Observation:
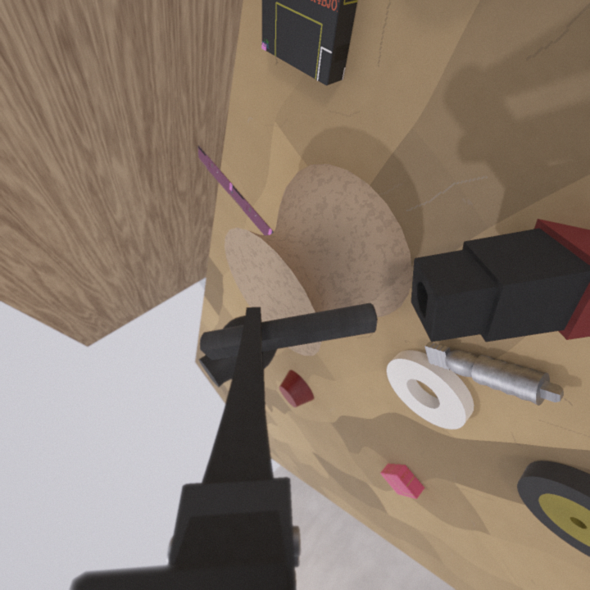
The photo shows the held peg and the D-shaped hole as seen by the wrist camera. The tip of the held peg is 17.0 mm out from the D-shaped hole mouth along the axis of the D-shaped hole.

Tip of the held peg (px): (375, 318)
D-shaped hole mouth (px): (422, 299)
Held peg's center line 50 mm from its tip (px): (238, 342)
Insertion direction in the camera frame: [0.98, -0.17, -0.07]
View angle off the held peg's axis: 82°
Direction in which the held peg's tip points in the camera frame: [0.98, -0.18, -0.08]
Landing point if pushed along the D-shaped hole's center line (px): (423, 310)
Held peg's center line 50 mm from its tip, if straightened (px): (238, 340)
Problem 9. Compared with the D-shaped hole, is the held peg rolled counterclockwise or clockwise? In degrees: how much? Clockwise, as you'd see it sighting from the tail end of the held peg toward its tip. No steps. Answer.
Clockwise, 18°
